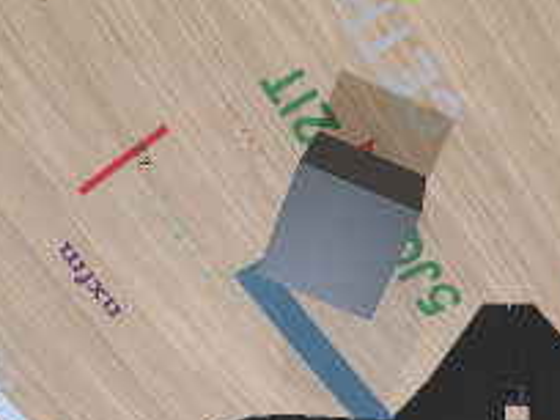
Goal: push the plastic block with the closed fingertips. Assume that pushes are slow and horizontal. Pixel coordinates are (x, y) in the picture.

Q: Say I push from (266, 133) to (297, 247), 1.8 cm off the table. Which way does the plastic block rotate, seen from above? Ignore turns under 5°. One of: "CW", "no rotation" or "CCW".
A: CCW

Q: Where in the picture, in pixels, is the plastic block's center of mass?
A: (343, 224)

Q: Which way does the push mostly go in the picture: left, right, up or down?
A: down
